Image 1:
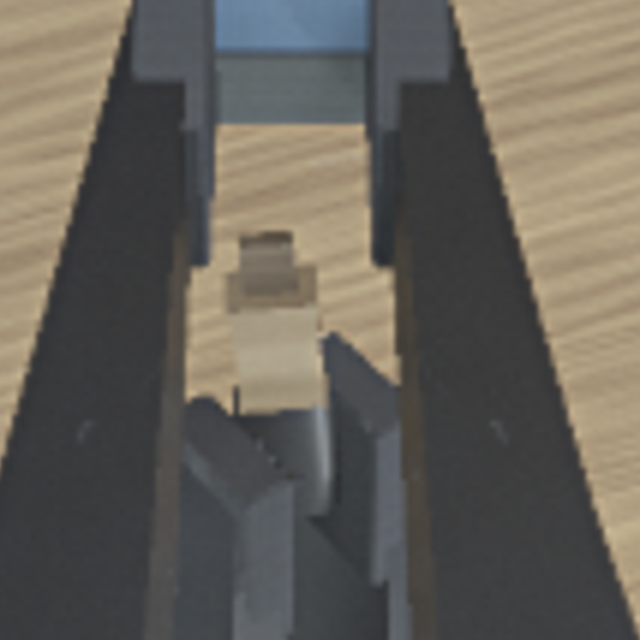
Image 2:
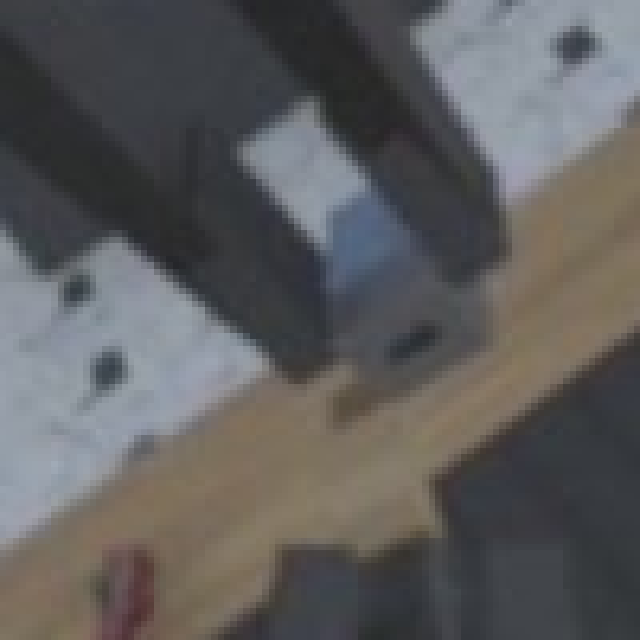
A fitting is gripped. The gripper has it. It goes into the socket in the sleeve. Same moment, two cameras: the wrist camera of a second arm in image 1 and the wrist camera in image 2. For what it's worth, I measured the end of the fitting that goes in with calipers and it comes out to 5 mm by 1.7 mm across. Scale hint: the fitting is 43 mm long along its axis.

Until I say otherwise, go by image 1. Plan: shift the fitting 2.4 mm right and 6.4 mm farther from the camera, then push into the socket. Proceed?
No. Tilt the fitting's back end 4° left and 6° closer to the camera, pivoting on its leading end. Roll it 4° counterclockwise, as seen from its back end. Then make that move, and slide it straight in.

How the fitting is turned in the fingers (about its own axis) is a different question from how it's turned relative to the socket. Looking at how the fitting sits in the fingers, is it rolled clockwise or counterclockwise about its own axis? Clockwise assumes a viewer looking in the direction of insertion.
Counterclockwise

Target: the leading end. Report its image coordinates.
[265, 238]

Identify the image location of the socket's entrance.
[291, 93]

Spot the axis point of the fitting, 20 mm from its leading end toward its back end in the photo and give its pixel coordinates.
[280, 371]

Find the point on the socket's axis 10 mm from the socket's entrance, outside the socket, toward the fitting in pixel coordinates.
[291, 177]

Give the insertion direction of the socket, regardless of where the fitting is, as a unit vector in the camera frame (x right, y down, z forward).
[0.00, -0.80, -0.60]

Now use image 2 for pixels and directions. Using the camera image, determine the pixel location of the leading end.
[354, 388]

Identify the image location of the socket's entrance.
[412, 346]

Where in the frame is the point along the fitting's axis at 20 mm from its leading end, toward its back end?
[388, 542]

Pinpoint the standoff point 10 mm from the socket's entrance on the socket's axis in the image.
[416, 410]

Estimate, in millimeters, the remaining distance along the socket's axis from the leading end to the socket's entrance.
11.7 mm

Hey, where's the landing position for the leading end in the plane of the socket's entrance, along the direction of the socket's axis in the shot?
[351, 313]

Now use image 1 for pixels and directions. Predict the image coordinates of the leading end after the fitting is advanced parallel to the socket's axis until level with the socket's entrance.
[264, 140]

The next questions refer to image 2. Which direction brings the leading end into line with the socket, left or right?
Right
